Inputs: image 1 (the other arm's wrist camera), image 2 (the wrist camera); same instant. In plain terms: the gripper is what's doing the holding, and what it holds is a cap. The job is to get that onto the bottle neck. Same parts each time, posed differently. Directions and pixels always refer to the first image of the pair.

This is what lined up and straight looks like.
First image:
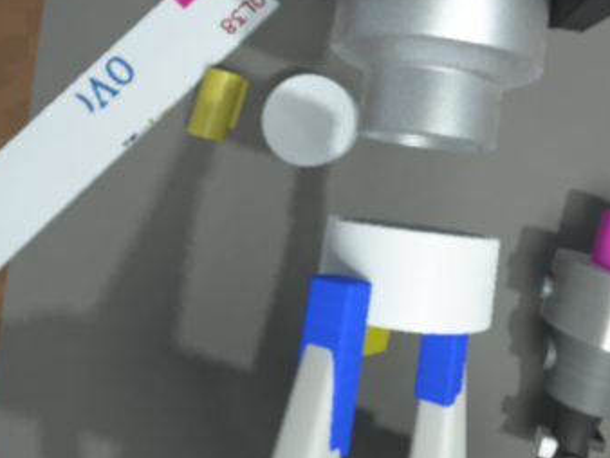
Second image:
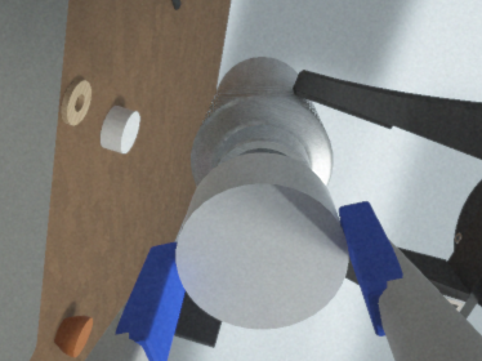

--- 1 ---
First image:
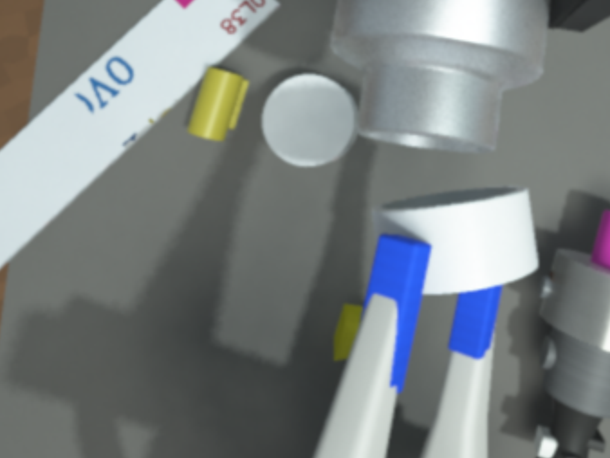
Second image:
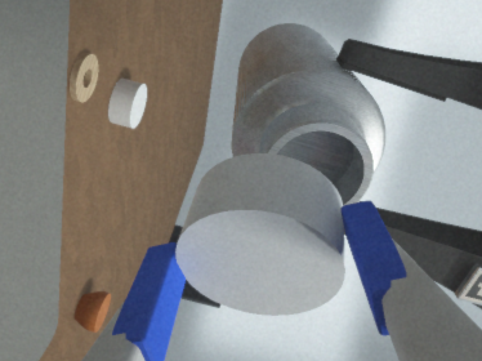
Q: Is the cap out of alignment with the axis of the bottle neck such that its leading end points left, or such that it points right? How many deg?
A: 15° left

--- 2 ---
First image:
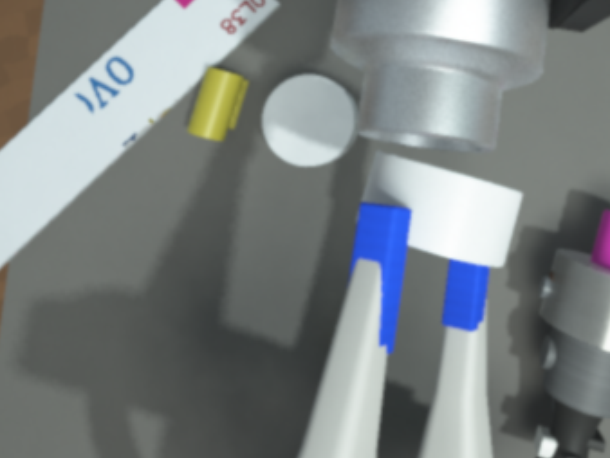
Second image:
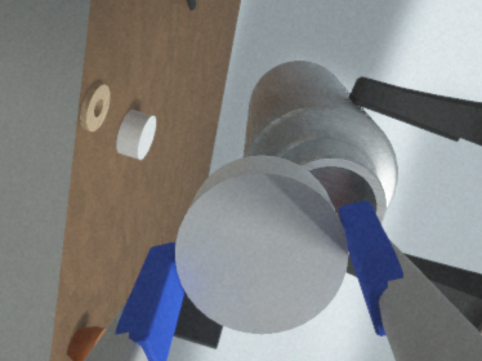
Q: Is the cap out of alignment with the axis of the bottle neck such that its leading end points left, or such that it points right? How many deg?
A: 9° right

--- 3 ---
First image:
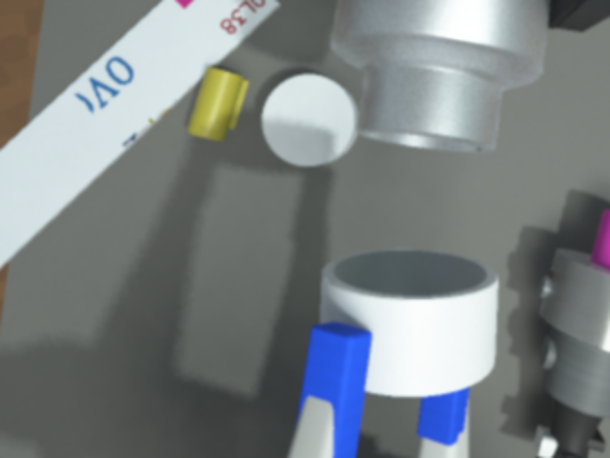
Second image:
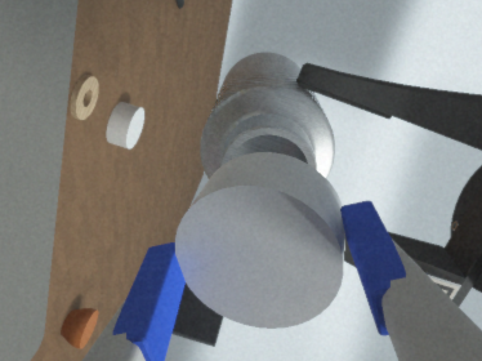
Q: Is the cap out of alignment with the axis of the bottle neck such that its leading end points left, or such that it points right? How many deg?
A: 5° left

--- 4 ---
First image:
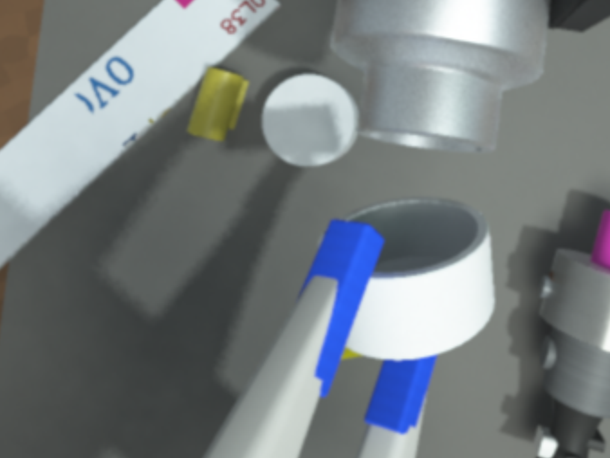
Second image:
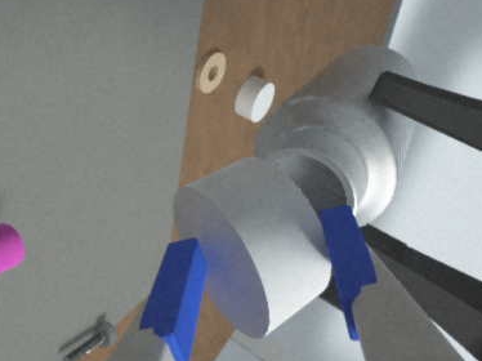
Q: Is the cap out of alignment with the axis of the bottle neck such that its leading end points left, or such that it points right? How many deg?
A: 13° left

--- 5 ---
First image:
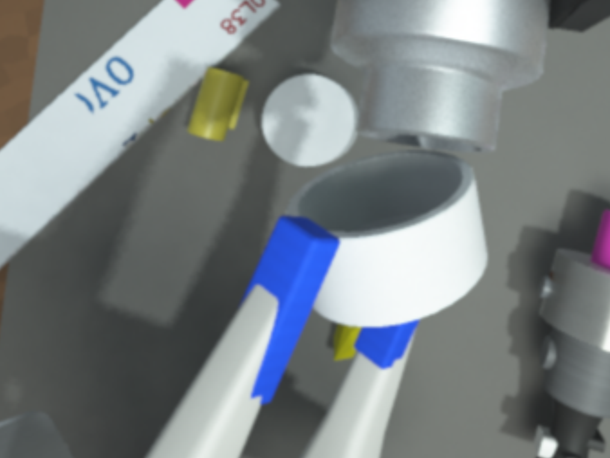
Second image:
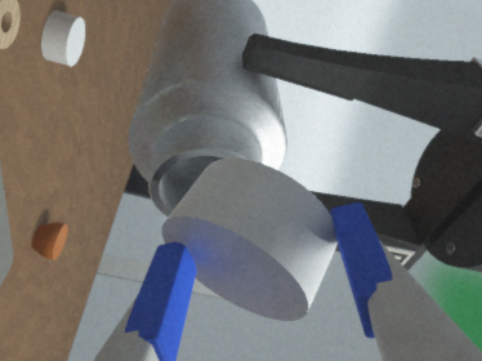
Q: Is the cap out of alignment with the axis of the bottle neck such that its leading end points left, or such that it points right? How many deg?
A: 18° left
